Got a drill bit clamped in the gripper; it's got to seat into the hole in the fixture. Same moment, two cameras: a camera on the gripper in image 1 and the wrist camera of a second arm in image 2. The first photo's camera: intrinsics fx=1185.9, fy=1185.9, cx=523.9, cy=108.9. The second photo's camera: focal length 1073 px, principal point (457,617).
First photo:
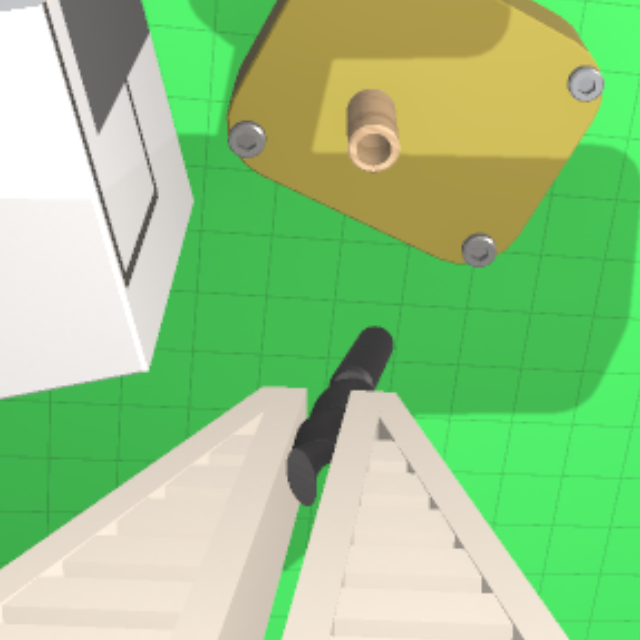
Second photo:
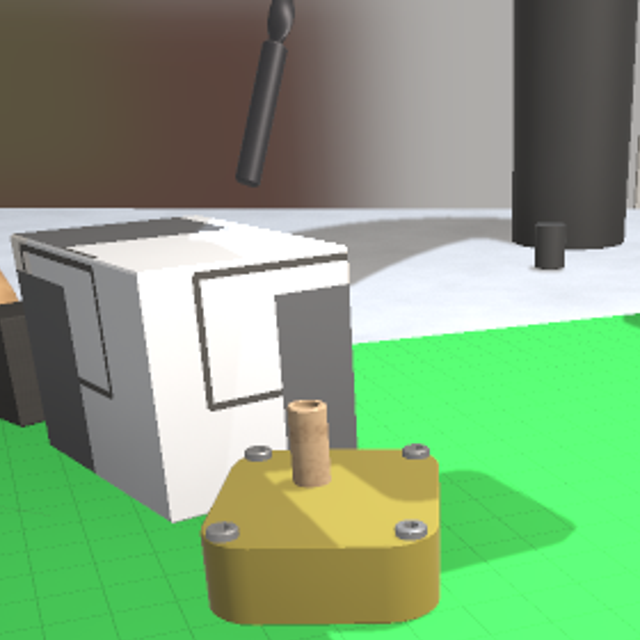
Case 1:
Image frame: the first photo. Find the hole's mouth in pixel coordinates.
(373,149)

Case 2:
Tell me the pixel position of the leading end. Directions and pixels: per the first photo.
(375,344)

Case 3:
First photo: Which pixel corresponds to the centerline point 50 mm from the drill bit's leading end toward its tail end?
(316,451)

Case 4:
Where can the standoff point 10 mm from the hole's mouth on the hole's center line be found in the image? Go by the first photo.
(375,174)

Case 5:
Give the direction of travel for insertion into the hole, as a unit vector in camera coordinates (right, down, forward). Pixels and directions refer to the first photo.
[-0.14, -0.35, 0.92]

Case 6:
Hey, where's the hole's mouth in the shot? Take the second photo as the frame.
(306,404)

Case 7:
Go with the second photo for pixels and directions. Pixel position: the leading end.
(246,184)

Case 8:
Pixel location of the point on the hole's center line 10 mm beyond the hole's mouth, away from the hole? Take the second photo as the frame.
(303,358)

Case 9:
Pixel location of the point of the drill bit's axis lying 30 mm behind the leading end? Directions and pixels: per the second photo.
(280,21)

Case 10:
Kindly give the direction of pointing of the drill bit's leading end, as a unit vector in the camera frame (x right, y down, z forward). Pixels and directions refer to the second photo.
[-0.24, 0.95, 0.17]

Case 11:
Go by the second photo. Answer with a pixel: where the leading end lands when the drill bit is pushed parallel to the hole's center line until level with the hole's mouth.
(267,409)

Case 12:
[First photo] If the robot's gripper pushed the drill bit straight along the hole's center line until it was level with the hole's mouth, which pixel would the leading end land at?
(367,197)

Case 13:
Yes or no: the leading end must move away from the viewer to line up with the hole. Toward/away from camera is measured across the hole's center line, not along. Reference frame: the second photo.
yes

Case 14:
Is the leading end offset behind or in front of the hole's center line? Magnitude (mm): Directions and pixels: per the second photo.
in front, 2.0 mm

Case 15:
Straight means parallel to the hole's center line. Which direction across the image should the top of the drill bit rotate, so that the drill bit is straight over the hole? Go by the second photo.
Left

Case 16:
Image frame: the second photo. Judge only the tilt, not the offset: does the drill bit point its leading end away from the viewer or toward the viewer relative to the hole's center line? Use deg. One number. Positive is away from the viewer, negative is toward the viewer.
-15

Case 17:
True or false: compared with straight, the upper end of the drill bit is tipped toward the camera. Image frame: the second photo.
False

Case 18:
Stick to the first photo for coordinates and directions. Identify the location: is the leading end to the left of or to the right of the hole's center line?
left

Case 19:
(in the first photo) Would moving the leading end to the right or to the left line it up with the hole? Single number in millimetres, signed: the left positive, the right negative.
-1.5
